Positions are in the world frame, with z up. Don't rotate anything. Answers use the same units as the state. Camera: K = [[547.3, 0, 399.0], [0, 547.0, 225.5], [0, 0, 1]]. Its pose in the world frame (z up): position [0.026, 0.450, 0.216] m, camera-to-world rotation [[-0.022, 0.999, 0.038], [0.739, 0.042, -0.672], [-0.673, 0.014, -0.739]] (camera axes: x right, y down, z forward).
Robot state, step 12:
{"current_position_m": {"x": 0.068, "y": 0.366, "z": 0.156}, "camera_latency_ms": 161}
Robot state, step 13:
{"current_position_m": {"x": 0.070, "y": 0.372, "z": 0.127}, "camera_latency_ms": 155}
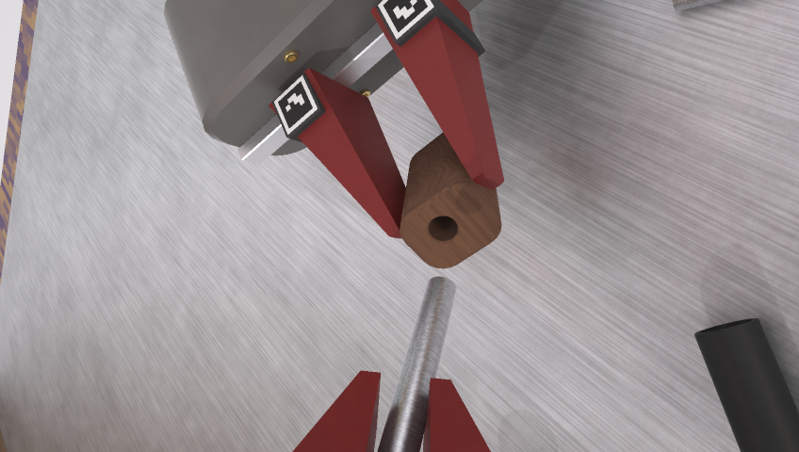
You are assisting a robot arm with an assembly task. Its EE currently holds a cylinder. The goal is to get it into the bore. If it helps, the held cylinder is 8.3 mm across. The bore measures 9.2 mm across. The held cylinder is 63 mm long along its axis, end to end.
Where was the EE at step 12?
{"x": 0.068, "y": 0.366, "z": 0.156}
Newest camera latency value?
155 ms
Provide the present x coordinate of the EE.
0.070 m
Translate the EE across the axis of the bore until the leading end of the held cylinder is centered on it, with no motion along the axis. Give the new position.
{"x": 0.067, "y": 0.373, "z": 0.128}
